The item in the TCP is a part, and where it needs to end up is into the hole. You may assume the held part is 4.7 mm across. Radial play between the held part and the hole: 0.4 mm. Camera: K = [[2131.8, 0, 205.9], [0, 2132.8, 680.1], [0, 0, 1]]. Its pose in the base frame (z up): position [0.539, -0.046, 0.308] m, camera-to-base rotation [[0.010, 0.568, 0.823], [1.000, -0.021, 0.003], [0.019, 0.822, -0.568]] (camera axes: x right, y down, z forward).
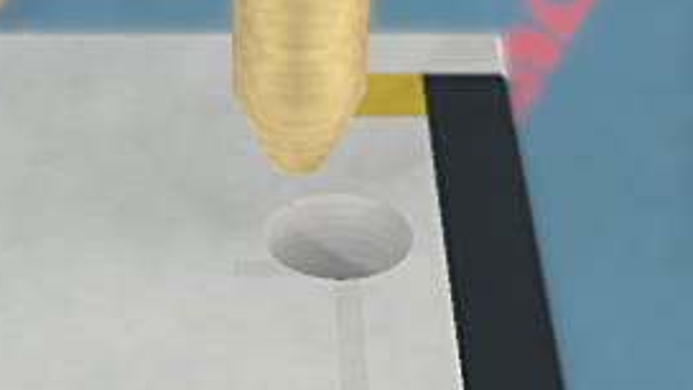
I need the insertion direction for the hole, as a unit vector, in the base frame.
[0.99, -0.01, 0.16]
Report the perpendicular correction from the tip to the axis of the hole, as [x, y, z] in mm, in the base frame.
[0.0, 1.6, -0.1]
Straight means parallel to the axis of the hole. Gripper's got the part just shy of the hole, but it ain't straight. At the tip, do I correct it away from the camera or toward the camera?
Away
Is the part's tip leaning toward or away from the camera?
It's leaning toward the camera.
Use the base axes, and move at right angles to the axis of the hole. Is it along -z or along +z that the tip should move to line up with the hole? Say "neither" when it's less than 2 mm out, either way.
neither
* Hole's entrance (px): [337, 235]
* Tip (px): [296, 164]
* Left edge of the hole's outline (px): [262, 233]
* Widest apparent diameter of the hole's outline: 150 px
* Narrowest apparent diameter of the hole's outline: 86 px
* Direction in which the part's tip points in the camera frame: [0.00, 0.80, 0.60]
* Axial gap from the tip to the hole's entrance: 3 mm
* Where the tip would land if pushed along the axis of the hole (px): [293, 238]
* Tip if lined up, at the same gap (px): [341, 162]
